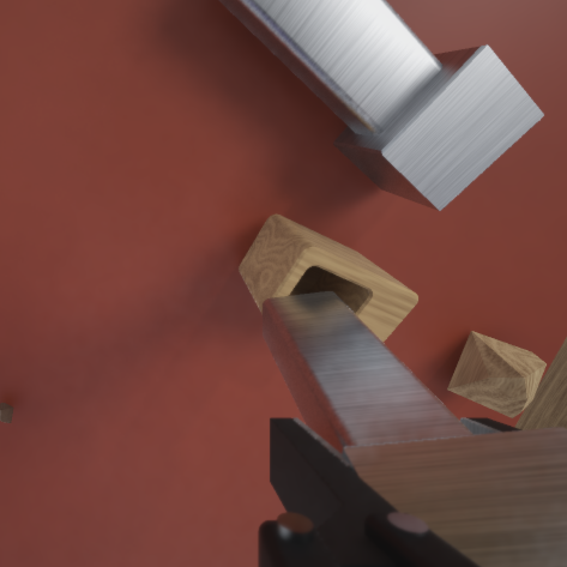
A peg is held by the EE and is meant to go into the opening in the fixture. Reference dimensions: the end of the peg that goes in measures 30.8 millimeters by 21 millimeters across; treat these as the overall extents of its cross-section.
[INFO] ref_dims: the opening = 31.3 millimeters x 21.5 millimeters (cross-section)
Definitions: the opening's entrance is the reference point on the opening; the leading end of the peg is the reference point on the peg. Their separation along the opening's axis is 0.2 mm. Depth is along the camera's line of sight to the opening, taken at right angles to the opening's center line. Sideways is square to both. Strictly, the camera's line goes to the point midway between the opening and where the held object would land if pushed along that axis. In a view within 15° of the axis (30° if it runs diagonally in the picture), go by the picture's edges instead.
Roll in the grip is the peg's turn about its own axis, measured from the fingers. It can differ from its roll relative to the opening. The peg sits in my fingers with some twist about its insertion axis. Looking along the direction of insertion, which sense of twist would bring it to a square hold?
Clockwise
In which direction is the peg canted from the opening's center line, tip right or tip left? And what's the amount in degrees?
0 degrees
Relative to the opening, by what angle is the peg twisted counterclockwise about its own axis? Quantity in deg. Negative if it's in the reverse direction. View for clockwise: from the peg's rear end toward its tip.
32
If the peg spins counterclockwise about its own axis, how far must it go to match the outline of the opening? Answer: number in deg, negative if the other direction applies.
-32
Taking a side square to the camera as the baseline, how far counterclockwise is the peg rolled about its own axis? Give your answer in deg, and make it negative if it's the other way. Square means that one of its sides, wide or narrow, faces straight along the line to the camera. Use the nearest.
-30
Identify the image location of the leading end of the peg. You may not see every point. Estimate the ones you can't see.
[298, 316]
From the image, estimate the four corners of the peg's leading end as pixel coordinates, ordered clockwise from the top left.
[262, 299], [336, 290], [332, 332], [262, 340]
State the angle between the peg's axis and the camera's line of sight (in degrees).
36 degrees
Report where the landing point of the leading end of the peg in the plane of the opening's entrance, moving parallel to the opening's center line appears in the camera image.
[298, 315]
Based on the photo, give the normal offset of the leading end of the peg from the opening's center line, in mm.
13.6 mm
